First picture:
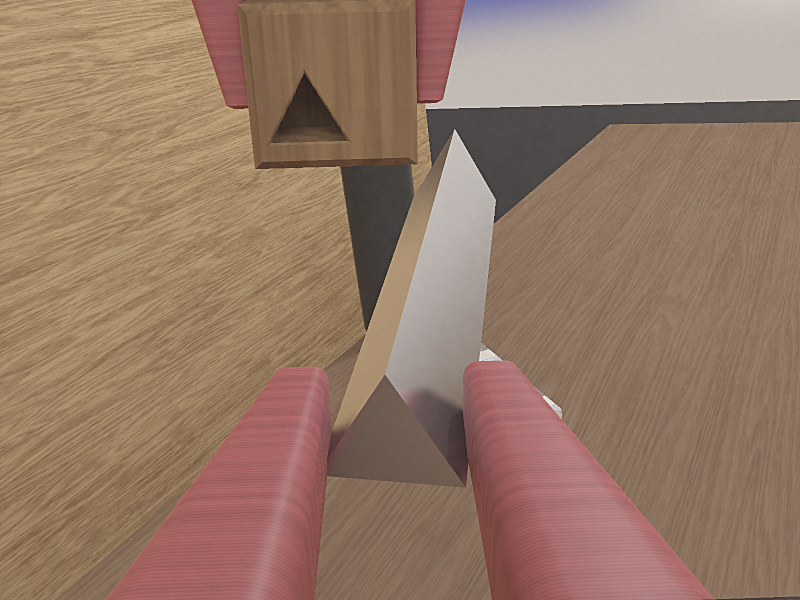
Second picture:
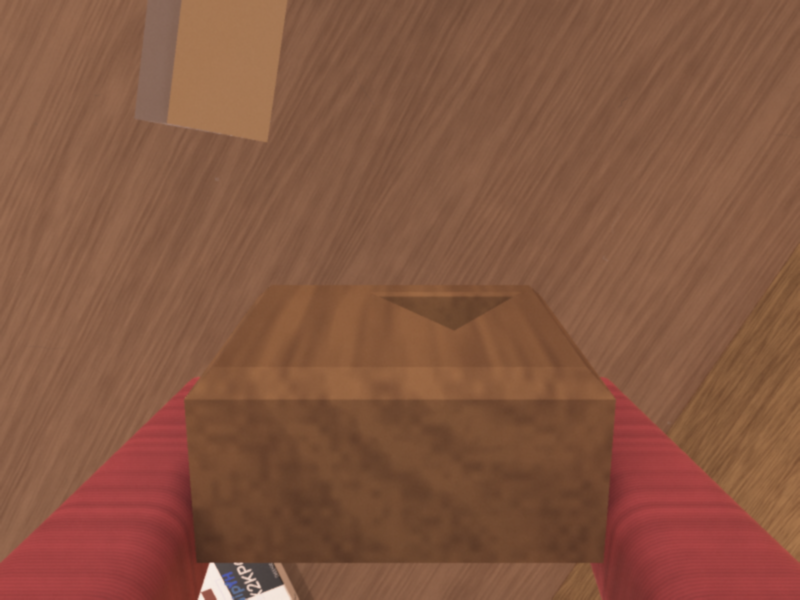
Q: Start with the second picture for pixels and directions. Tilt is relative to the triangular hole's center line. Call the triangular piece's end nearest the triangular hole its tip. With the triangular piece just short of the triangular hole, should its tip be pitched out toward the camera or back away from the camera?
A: Back away from the camera
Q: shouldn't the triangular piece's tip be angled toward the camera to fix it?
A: no
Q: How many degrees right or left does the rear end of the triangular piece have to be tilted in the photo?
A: 10° left.
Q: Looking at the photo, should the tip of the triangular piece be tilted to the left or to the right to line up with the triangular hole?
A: To the right.
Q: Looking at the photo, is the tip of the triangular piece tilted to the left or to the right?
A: To the left.
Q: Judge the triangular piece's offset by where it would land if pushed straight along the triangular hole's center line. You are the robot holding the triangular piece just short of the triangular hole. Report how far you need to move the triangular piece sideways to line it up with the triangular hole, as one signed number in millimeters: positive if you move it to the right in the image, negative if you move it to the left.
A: +33.4 mm
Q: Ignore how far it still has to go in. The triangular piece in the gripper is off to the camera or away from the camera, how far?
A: Away from the camera, 13.0 mm.
